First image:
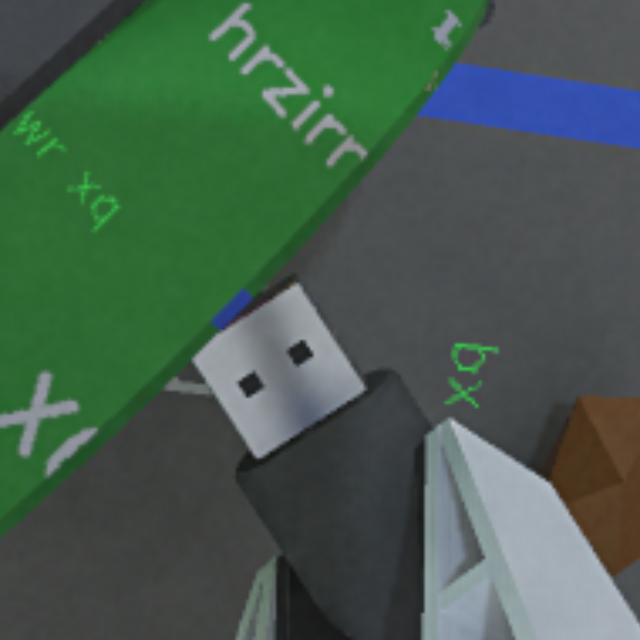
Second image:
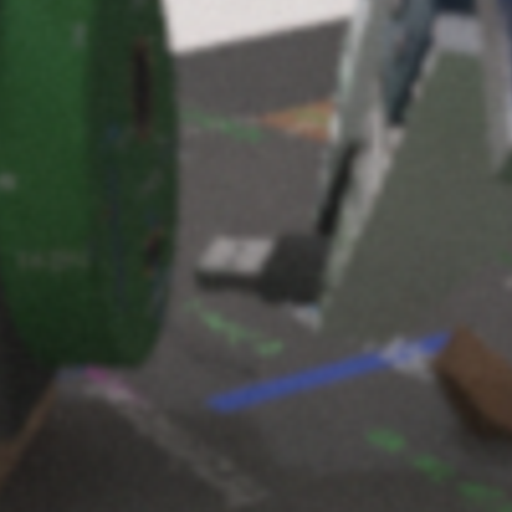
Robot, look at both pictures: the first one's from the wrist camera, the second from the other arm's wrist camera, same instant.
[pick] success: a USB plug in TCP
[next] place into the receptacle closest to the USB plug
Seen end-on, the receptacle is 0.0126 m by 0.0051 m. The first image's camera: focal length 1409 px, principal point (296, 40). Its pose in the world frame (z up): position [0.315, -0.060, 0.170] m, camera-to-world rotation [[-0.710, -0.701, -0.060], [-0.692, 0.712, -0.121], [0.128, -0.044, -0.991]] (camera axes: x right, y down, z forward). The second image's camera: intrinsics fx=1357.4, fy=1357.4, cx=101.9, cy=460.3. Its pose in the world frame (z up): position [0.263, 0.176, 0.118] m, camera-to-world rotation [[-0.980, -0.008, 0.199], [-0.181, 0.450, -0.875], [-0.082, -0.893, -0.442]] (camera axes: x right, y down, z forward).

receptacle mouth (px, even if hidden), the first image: (172, 238)
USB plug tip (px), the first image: (241, 310)
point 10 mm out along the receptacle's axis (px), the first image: (248, 319)
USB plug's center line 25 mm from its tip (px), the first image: (388, 536)
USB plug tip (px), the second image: (206, 264)
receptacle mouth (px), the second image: (153, 250)
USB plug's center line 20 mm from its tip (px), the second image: (315, 270)
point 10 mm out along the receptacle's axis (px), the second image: (208, 250)
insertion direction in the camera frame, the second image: [-0.97, -0.03, 0.24]
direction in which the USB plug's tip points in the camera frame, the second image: [-0.92, -0.11, 0.39]
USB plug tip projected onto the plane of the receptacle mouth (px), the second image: (154, 264)
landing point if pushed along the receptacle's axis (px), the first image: (171, 235)
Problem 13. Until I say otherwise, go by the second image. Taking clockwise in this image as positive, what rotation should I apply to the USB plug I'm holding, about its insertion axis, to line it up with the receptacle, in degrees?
+8°
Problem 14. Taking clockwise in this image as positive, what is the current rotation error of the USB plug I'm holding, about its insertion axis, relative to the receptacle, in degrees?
-8°
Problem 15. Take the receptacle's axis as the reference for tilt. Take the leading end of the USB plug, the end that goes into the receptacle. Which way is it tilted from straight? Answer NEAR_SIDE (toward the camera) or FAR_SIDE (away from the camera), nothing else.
FAR_SIDE
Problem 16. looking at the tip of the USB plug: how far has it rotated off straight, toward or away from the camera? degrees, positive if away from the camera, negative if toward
+10°
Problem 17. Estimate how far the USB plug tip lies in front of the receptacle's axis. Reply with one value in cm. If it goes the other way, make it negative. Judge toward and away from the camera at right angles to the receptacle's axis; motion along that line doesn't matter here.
-0.09
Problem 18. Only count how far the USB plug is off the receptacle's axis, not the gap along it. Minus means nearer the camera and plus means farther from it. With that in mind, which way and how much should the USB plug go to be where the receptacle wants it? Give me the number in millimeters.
-0.9 mm
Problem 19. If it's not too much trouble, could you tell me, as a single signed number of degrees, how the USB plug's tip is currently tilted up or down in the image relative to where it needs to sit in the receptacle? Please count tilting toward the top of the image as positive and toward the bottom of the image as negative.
+3°
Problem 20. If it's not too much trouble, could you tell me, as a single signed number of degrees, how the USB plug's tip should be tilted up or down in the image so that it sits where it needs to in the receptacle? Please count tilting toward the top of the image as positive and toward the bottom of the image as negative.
-3°
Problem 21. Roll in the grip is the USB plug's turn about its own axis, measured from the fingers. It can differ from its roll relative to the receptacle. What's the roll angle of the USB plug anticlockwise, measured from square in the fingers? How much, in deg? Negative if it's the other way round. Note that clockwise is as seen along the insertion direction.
-23
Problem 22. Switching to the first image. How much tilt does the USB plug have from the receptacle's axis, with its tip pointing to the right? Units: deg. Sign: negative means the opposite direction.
10
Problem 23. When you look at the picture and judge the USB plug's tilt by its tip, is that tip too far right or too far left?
The tip is too far right.
